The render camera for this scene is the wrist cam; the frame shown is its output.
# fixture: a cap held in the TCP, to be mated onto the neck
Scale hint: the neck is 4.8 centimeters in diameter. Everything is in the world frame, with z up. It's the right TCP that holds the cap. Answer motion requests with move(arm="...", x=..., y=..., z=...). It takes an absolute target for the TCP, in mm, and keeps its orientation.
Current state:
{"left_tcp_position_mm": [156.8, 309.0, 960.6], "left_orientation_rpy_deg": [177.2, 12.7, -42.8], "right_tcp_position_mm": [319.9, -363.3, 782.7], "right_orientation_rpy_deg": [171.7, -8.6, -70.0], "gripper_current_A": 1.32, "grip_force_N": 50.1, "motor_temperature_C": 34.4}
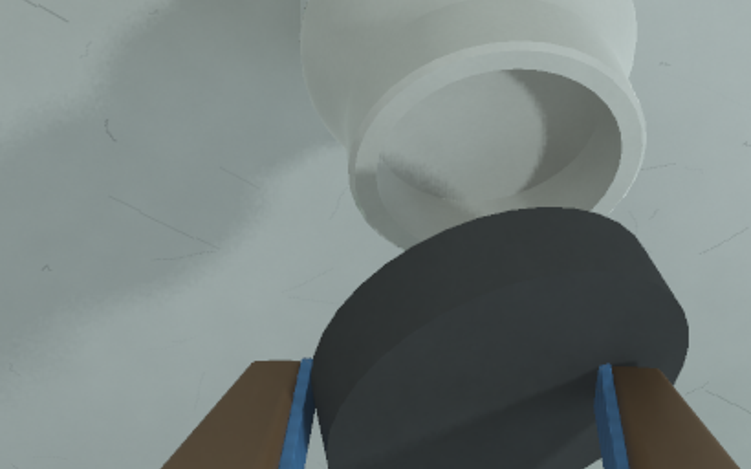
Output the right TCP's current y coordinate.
-363.3 mm
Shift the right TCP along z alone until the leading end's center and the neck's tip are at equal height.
move(arm="right", x=319.9, y=-363.3, z=761.2)
